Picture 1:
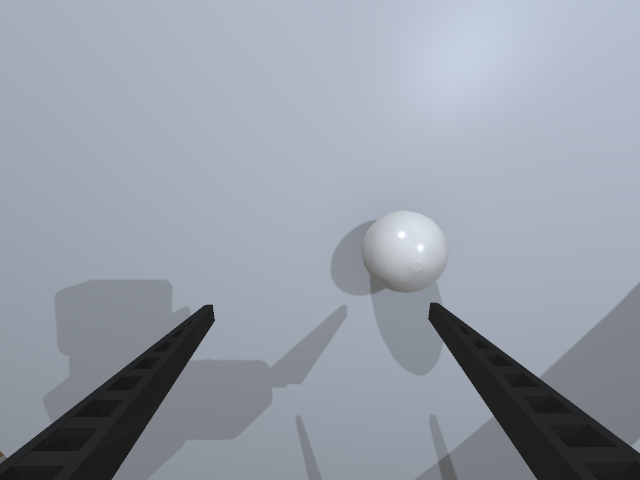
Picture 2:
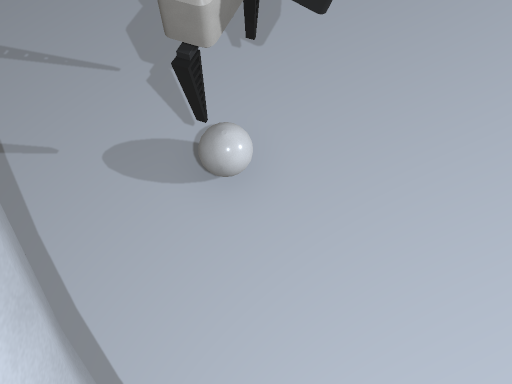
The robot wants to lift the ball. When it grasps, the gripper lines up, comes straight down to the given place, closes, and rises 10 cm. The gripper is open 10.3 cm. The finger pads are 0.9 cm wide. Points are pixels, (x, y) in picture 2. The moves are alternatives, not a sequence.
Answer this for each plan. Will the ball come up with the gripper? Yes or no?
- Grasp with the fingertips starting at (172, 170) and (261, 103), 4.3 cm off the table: No
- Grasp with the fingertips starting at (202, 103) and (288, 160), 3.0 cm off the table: No
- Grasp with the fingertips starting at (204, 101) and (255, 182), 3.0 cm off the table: Yes
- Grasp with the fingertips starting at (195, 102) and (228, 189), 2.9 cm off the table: Yes
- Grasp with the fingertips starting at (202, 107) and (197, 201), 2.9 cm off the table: No
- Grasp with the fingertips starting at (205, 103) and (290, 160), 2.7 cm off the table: No
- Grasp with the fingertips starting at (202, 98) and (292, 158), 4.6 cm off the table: No
